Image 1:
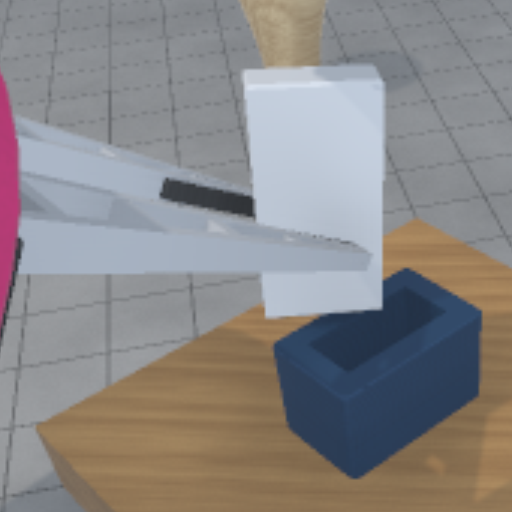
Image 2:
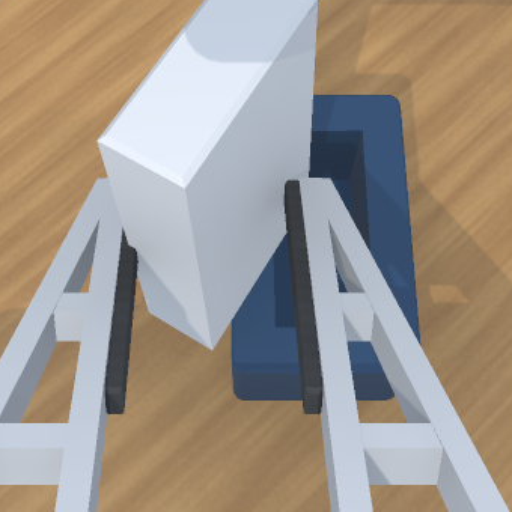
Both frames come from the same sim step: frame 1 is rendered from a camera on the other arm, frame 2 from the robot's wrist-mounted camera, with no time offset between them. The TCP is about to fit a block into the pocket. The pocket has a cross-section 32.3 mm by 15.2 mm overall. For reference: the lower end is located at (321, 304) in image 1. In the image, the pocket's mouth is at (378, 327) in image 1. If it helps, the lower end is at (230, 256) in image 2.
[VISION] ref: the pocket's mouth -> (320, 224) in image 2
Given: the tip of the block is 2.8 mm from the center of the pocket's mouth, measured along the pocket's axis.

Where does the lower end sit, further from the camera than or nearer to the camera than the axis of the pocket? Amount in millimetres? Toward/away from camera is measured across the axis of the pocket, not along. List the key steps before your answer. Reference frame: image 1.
Image 1: lower end at (321, 304), pocket at (378, 327)
Image 2: lower end at (230, 256), pocket at (320, 224)
Let g be the gap along the axis, d the offset away from image 1's camera, and s the offset to the right in image 1
s ≈ -13.2 mm
In image 1 it looks 6.8 mm out along the axis: 0.79 g + 0.61 d + 0.02 s = 6.8
In image 2 it looks -12.4 mm across the axis (right is positive): -0.93 d + 0.38 s = -12.4
Solving: g = 2.8 mm, d = 7.9 mm
=> 7.9 mm further

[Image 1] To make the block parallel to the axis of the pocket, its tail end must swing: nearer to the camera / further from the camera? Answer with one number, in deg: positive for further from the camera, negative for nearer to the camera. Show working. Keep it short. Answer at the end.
If it were straight, the block would be seen about 54° from end-on
It's seen about 60° from end-on
Its tail end leans 60 - 54 = 6° further from the camera, so its lower end points nearer to the camera
=> -6

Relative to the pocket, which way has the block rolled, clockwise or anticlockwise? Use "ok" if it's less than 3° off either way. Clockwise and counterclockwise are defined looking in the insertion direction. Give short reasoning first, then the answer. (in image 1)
Across its lower end, its midline runs from (267, 308) to (375, 299)
Matched to the pocket, that would run from (278, 322) to (362, 286)
So it's rolled about 32° clockwise
=> Clockwise

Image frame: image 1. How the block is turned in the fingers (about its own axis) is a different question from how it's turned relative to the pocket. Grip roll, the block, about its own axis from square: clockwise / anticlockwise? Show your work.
Across its lower end, its midline runs from (267, 308) to (375, 299)
Square in the fingers, that would run from (278, 323) to (362, 286)
So it's rolled about 32° clockwise
=> Clockwise
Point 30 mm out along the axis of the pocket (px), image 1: (369, 218)
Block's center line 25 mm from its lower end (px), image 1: (317, 208)
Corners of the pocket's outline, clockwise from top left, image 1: (307, 344), (405, 286), (447, 311), (348, 372)
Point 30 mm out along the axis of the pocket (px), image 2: (336, 155)
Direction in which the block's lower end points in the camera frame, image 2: [0.05, 0.54, 0.84]
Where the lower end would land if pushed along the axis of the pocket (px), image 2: (230, 261)
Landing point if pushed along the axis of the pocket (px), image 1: (322, 313)

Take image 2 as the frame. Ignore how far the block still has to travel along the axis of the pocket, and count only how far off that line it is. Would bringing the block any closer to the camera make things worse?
Yes
